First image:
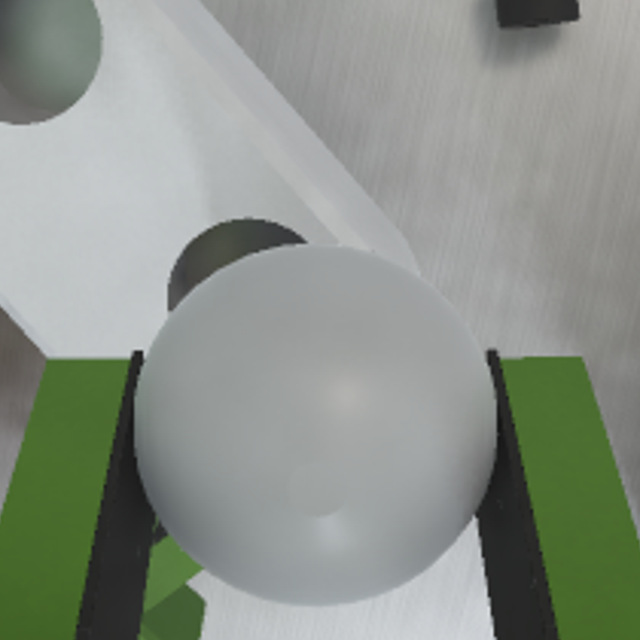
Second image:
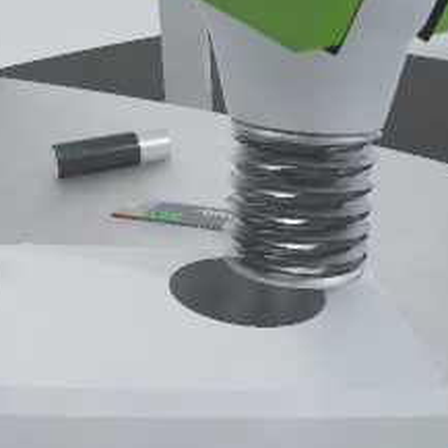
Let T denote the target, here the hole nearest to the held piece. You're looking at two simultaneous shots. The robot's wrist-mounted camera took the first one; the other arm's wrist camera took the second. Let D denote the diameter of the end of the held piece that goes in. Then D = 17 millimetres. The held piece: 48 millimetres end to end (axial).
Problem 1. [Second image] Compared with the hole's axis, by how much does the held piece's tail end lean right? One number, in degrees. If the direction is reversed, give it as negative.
-3
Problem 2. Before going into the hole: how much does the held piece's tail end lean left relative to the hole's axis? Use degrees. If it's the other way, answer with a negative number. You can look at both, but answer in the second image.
+3
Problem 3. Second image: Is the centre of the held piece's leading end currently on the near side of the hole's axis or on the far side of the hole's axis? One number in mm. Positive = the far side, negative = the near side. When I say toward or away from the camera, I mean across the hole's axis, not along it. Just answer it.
+5.0
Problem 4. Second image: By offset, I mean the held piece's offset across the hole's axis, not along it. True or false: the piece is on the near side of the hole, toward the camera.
False
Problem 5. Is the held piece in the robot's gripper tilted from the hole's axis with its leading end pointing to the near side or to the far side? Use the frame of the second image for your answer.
Near side
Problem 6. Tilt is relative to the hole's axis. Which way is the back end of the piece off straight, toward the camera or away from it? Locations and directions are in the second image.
Away from the camera, by 2°.
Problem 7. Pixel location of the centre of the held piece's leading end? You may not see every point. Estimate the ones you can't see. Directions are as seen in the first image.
(311, 324)
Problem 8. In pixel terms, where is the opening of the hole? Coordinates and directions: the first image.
(249, 299)
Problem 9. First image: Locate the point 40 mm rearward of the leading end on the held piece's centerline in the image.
(316, 447)
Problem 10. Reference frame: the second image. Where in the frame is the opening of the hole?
(247, 289)
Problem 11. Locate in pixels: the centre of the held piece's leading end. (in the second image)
(294, 263)
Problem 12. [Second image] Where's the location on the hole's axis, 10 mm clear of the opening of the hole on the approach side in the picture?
(257, 203)
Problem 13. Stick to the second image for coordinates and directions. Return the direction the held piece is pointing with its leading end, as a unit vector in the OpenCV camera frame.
[0.01, 0.90, 0.44]
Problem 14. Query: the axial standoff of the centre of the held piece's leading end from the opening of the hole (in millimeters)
1.7 mm
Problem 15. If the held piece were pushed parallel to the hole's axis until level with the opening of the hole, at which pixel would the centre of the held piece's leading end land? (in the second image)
(292, 277)
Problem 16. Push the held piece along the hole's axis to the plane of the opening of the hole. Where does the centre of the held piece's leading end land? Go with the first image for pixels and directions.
(311, 320)
